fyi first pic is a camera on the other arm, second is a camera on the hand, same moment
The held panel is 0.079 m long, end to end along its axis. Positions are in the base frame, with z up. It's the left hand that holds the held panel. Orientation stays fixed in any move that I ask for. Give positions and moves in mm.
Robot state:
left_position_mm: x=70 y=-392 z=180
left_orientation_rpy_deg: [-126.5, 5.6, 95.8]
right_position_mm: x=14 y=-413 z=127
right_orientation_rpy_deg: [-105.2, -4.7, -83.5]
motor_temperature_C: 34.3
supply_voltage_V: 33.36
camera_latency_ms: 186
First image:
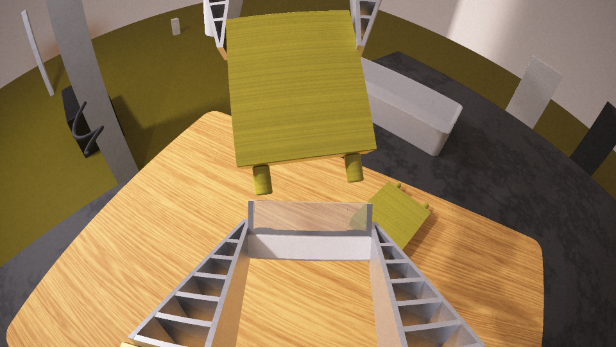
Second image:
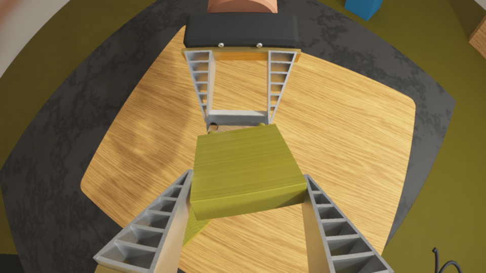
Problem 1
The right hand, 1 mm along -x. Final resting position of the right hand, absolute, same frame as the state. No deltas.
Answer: x=13 y=-413 z=127
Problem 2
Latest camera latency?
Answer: 186 ms
